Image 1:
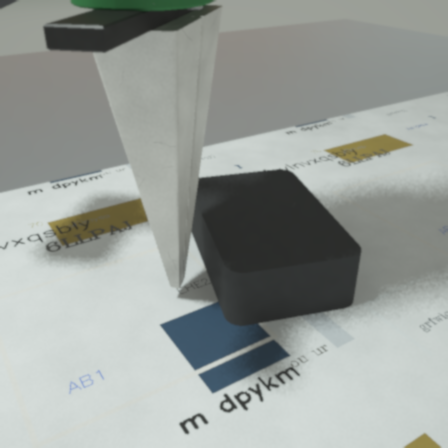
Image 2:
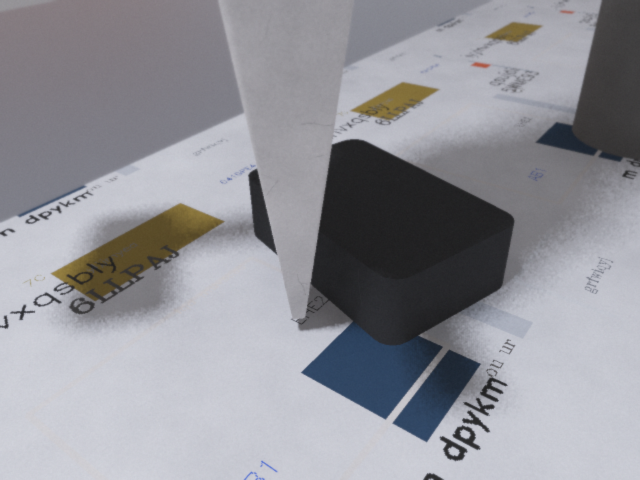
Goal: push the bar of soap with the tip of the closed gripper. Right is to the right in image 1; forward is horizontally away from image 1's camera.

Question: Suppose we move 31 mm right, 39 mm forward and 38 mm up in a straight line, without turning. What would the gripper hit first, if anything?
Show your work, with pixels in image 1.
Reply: Path of the gripper's tip: (177, 284) to (244, 172)
Height above the table: 6 mm to 44 mm
After 18 mm, a finger hits the bar of soap at (206, 224).
Answer: The bar of soap
